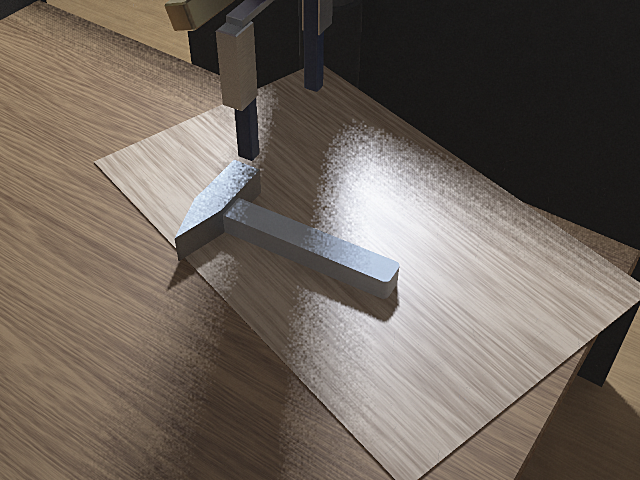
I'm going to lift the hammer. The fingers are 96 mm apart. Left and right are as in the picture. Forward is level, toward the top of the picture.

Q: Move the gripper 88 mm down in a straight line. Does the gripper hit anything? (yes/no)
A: no
